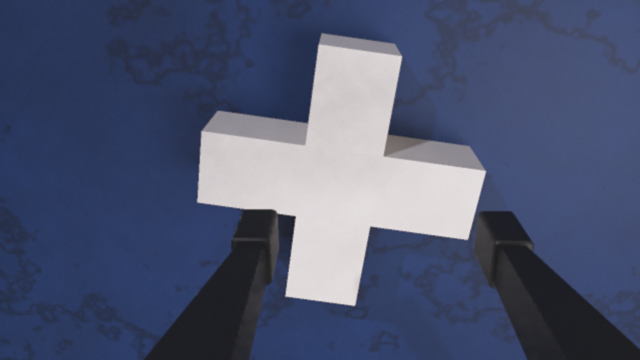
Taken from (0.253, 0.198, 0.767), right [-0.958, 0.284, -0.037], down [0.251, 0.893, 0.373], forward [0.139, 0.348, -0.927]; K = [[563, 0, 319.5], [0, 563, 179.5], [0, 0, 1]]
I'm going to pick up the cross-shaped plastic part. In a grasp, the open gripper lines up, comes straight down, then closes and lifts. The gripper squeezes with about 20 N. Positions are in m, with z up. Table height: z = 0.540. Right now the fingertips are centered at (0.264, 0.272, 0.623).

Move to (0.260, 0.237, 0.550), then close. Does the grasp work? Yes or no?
Yes

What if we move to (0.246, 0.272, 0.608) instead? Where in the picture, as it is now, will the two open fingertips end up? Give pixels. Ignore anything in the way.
(338, 193) and (522, 194)

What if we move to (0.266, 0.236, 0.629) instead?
(223, 123) and (442, 124)

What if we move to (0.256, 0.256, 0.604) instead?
(292, 152) and (475, 153)

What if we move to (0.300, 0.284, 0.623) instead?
(178, 293) and (363, 296)
